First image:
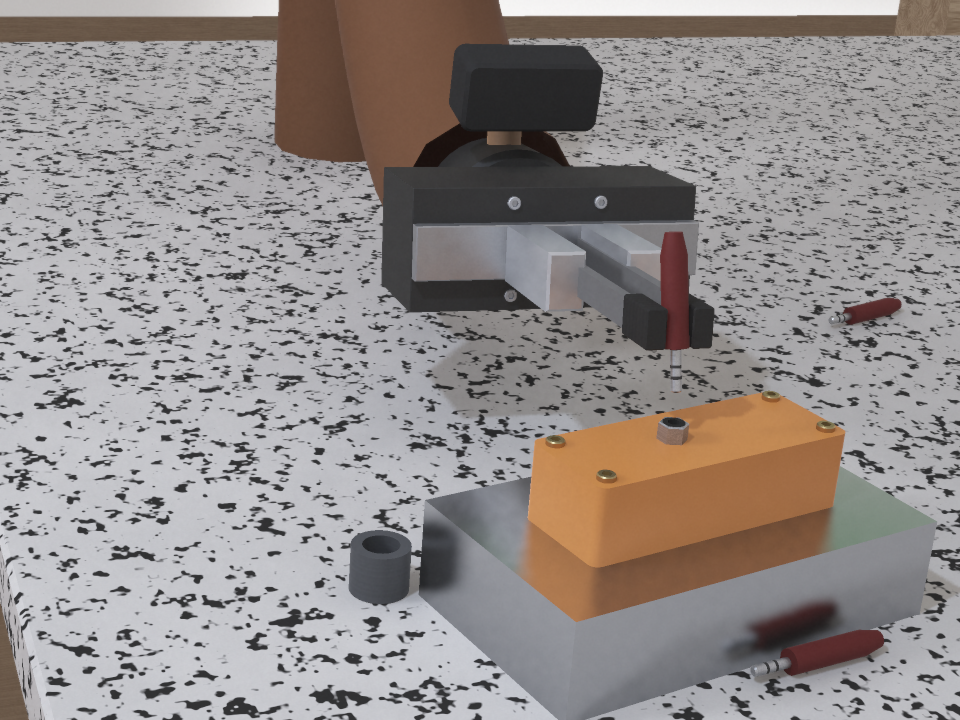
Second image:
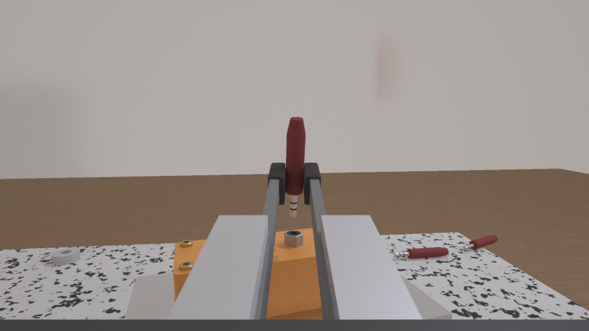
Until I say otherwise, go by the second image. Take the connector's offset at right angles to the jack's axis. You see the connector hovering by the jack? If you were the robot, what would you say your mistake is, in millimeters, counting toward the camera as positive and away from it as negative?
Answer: +1.7 mm
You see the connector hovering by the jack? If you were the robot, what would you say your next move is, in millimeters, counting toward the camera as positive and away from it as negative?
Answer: -1.7 mm
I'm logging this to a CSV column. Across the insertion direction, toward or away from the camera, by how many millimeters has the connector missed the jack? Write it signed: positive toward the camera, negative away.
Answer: 1.7
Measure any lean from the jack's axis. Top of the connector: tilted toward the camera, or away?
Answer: Toward
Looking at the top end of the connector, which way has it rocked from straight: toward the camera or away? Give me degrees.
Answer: Toward the camera, 15°
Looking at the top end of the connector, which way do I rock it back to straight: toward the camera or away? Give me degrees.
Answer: Away from the camera, 15°
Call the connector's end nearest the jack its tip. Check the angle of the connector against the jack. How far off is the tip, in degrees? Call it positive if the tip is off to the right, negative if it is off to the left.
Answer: -2°
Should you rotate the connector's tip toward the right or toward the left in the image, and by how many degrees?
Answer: Toward the right, 2°
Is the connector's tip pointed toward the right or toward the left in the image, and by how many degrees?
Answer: Toward the left, 2°
